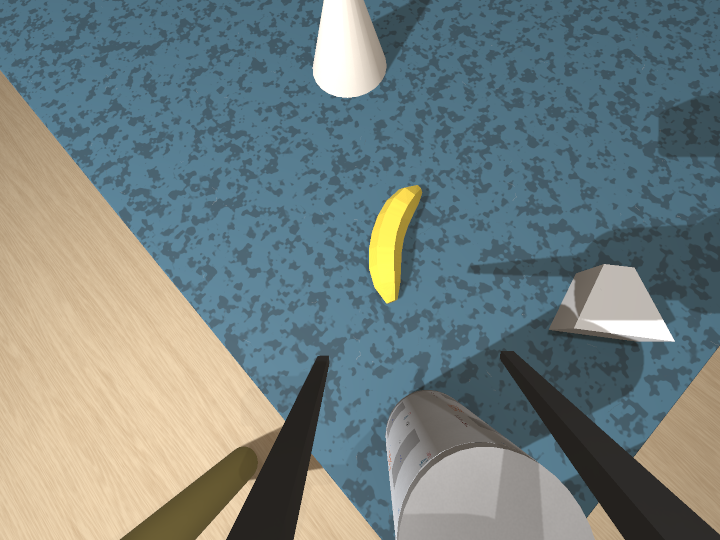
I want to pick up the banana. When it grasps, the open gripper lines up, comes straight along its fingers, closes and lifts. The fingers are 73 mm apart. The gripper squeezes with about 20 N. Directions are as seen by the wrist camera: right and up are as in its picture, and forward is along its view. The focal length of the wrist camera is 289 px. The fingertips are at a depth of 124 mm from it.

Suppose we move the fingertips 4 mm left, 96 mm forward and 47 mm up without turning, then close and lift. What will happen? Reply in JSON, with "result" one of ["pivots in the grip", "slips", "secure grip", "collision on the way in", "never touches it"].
{"result": "never touches it"}
